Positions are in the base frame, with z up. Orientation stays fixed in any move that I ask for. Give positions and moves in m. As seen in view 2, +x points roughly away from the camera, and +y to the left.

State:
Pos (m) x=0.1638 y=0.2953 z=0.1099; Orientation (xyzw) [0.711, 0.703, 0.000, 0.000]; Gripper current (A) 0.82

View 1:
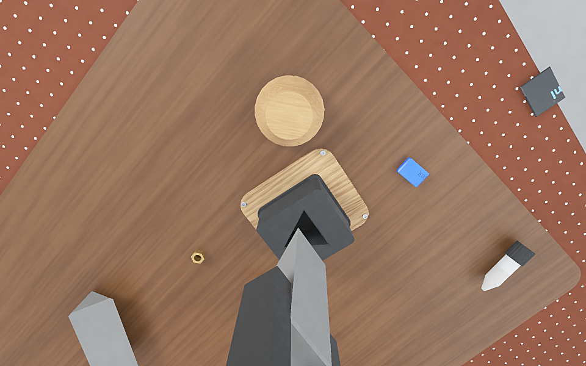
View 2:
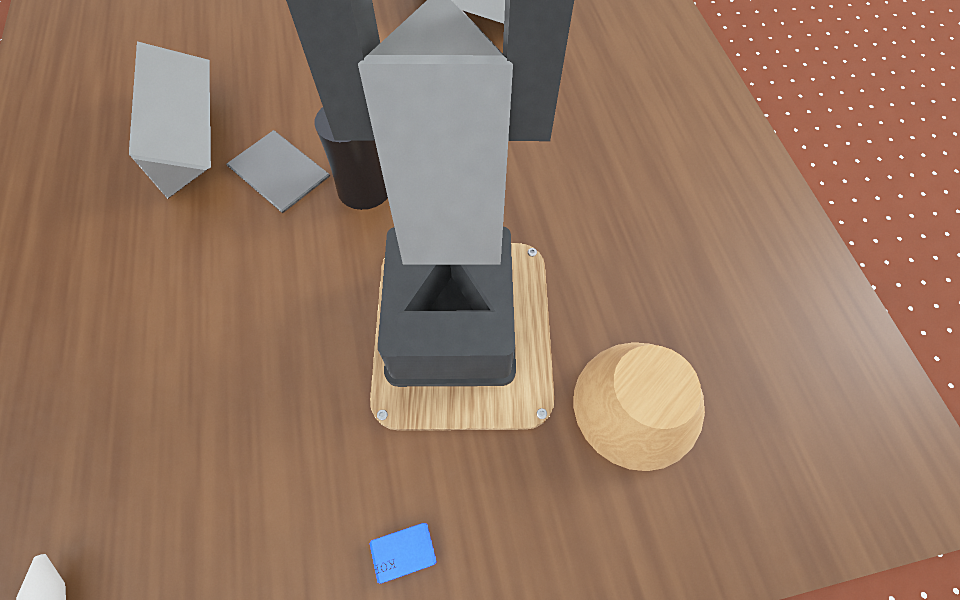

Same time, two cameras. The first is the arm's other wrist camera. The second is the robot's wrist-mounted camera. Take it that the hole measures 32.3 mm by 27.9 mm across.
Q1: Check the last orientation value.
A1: [0.711, 0.703, 0.000, 0.000]
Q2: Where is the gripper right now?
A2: x=0.1638 y=0.2953 z=0.1099
